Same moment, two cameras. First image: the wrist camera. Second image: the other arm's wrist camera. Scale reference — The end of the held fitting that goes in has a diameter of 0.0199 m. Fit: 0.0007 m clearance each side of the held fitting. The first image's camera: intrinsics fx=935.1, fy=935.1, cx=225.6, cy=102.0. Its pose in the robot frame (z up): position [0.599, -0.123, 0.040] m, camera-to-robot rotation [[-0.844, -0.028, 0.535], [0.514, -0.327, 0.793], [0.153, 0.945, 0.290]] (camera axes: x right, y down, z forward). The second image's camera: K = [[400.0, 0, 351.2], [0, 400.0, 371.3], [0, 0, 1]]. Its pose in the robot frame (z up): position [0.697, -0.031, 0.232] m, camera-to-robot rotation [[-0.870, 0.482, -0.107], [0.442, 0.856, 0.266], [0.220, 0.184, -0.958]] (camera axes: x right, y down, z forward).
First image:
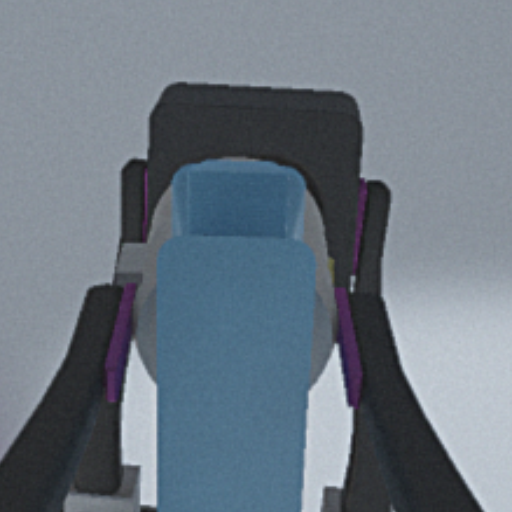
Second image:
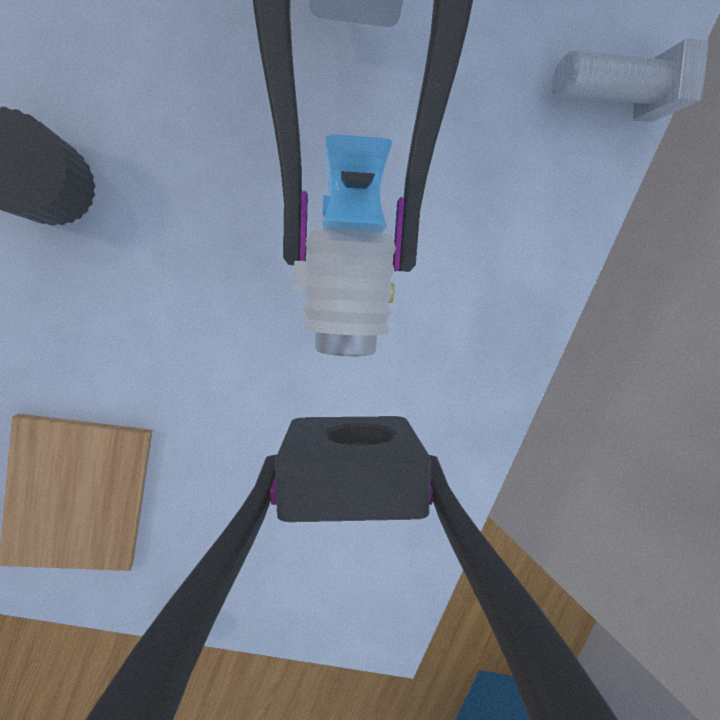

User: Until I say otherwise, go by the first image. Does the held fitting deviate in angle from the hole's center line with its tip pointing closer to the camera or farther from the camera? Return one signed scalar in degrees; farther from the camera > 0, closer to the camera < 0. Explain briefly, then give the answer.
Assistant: If it were straight, the held fitting would be seen about 23° from end-on
It's seen about 25° from end-on
Its tail end leans 25 - 23 = 2° farther from the camera, so its tip points closer to the camera
Answer: -2
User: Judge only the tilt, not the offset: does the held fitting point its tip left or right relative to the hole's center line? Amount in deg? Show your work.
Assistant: Tip at (237, 219)
50 mm back along its center line: (232, 403)
If it were straight, that would be at (209, 385)
The difference has a component of 25.0 px right
At about 8.51 px/mm, that's 25.0 / 8.51 = 2.9 mm
Its tail end leans asin(2.9 / 50) = 3° that way, so its tip points left
Answer: Left, 3 deg
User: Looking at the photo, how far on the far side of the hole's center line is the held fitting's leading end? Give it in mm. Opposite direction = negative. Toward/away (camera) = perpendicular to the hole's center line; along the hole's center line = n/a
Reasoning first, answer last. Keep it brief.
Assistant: The first image: tip at (237, 219), hole at (266, 208)
The second image: tip at (345, 351), hole at (360, 433)
Let g be the gap along the axis, d the offset away from the first image's camera, and s the offset to the right in the first image
s ≈ -5.0 mm
In the first image it looks 2.4 mm out along the axis: 0.38 g + 0.93 d + 0.03 s = 2.4
In the second image it looks 26.4 mm out along the axis: 0.95 g - 0.3 d - 0.01 s = 26.4
Solving: g = 25.3 mm, d = -7.6 mm
Answer: -7.6
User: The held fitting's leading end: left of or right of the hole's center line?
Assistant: Left
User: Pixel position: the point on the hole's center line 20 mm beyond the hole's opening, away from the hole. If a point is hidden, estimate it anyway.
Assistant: (262, 250)
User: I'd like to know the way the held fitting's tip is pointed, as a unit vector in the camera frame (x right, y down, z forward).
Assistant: [0.02, -0.31, 0.95]
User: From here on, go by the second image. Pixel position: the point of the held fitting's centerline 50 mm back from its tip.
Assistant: (353, 188)
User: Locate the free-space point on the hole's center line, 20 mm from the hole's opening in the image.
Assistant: (360, 370)
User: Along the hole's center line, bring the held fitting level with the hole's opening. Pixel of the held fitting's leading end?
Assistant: (346, 426)
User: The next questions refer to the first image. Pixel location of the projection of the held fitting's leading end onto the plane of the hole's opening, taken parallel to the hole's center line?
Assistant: (246, 169)
